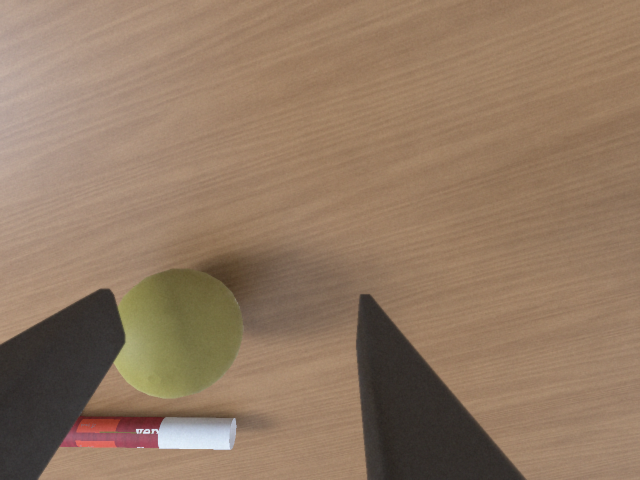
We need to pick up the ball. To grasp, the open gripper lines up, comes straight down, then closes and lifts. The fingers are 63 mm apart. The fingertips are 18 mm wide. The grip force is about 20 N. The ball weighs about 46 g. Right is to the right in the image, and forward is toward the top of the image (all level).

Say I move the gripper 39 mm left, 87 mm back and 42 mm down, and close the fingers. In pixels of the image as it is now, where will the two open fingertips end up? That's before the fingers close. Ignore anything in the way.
[125, 406] and [260, 409]

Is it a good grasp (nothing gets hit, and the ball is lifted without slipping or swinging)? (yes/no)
no

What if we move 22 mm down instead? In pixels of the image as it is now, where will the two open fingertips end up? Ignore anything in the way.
[154, 271] and [352, 275]

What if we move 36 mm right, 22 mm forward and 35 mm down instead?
[270, 191] and [469, 195]
